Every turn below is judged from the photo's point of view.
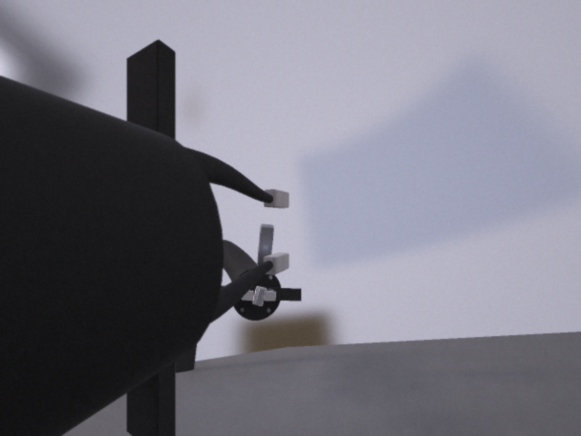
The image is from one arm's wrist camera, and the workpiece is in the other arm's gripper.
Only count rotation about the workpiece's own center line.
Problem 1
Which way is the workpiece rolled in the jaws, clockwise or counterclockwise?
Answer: clockwise

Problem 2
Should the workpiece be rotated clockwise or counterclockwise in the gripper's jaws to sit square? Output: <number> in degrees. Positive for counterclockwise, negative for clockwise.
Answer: 11
